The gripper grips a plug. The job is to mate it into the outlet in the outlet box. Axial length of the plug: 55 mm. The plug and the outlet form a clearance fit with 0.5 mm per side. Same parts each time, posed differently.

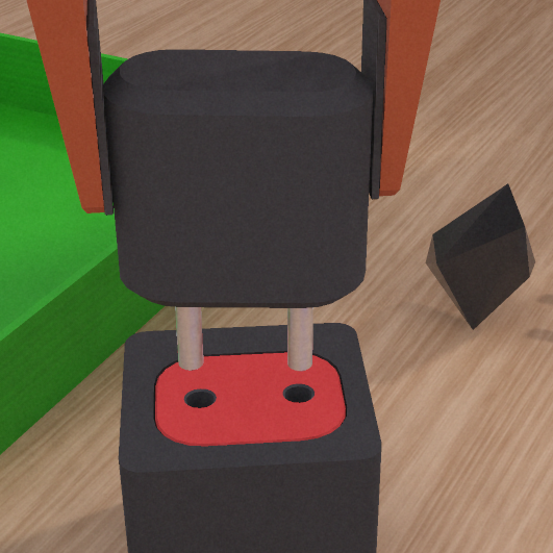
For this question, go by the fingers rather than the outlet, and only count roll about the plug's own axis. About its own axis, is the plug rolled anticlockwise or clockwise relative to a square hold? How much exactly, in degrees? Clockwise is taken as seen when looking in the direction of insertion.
clockwise, 8°

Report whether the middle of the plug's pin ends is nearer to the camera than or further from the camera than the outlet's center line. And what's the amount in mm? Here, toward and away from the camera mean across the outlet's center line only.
nearer, 15.1 mm

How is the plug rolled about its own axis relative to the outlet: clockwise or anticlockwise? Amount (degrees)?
clockwise, 5°

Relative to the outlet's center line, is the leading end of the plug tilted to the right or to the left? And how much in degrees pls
0°

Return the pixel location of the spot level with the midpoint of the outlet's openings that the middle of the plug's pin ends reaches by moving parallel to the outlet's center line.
(247, 444)

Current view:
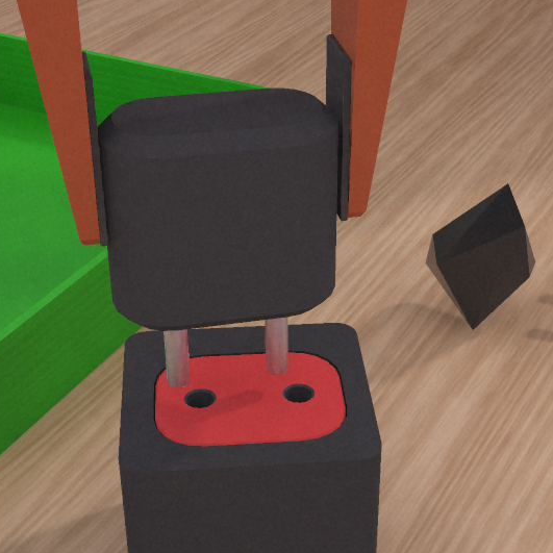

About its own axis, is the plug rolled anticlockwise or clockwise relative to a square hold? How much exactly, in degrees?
0°

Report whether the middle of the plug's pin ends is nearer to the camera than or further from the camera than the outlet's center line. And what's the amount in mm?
further, 0.8 mm

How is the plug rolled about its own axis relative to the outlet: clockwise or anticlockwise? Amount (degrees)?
anticlockwise, 8°

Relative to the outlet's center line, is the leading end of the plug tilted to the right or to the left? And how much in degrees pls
0°

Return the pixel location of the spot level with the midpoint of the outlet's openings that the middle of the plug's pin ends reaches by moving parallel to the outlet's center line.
(228, 393)
